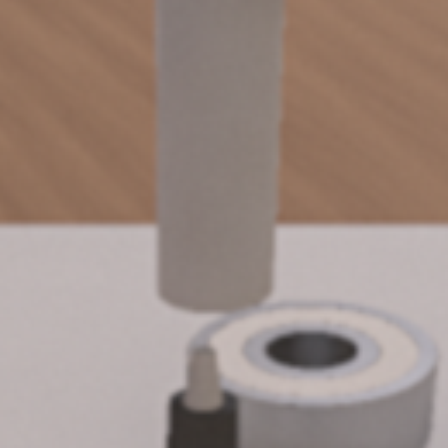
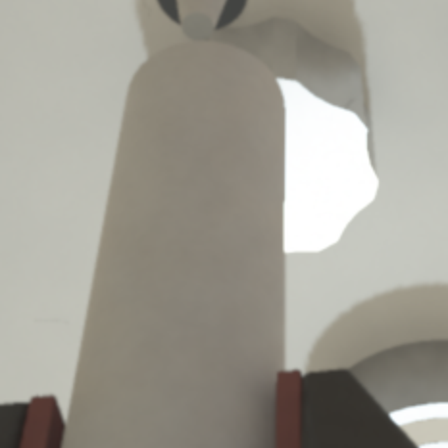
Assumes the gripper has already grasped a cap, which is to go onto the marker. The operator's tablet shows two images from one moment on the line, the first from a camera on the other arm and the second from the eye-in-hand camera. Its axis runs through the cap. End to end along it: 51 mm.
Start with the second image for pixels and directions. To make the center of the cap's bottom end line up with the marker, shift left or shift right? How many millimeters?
Left, 1.3 mm
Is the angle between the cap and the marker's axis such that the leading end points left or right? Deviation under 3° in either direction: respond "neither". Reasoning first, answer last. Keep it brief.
Leading end at x=207, y=106
30 mm back along its center line: x=179, y=404
If it were straight, that would be at x=179, y=404
The difference has a component of 0.0 px left
At about 18.47 px/mm, that's 0.0 / 18.47 = 0.0 mm
Its rear end leans asin(0.0 / 30) = 0° that way
Answer: neither
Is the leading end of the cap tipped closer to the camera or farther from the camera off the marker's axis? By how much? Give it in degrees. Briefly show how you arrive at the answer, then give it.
If it were straight, the cap would be seen about 34° from end-on
It's seen about 34° from end-on
Its rear end leans 34 - 34 = 0°
Answer: 0°
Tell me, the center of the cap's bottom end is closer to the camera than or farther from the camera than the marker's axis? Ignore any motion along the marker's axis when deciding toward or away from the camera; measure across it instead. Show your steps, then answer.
The second image: leading end at x=207, y=106, marker at x=197, y=26
The first image: leading end at x=214, y=291, marker at x=204, y=350
Let g be the gap along the axis, d the offset away from the second image's camera, and s the offset to the right in the second image
s ≈ 1.3 mm
In the second image it looks 5.7 mm out along the axis: 0.5 g + 0.87 d - 0.01 s = 5.7
In the first image it looks 5.7 mm out along the axis: 0.91 g + 0.36 d + 0.21 s = 5.7
Solving: g = 4.4 mm, d = 4.1 mm
Answer: Farther
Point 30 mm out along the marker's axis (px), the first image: x=208, y=38
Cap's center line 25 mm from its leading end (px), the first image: x=219, y=32
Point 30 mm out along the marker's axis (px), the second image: x=167, y=295
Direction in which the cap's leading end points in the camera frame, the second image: [-0.10, -0.63, 0.77]
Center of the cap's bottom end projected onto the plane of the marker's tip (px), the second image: x=209, y=75
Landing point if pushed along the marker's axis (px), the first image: x=214, y=332
